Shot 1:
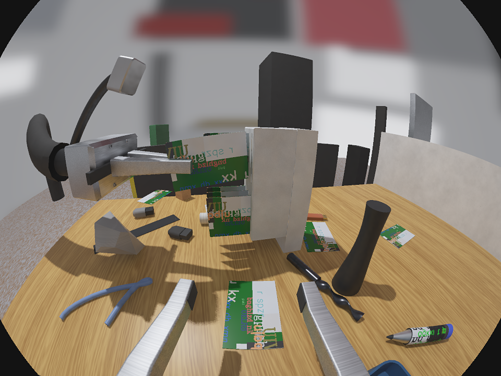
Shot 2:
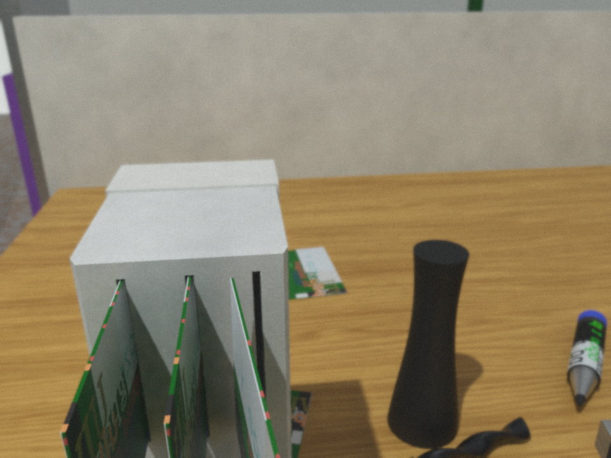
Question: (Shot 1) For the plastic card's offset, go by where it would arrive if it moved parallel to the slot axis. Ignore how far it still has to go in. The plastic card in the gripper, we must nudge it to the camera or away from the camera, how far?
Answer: To the camera, 6 mm.
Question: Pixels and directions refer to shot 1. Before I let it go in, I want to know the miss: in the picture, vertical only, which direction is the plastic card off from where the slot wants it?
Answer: Up
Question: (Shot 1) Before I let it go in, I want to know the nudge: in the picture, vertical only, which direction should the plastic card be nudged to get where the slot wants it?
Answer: Down
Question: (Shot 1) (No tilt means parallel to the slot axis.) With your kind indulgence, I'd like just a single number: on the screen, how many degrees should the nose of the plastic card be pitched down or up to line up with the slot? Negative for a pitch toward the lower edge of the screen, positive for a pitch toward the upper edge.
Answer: -7°
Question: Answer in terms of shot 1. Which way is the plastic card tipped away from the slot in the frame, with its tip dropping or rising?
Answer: rising
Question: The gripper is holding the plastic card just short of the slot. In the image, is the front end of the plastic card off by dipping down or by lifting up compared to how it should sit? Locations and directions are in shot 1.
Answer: up
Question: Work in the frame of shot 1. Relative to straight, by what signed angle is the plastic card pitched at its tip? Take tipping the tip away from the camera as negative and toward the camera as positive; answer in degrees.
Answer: -7°
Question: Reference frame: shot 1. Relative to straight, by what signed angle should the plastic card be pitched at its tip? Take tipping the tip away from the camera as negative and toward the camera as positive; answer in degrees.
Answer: +7°
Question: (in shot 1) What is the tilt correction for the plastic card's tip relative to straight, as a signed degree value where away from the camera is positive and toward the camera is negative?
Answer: -7°
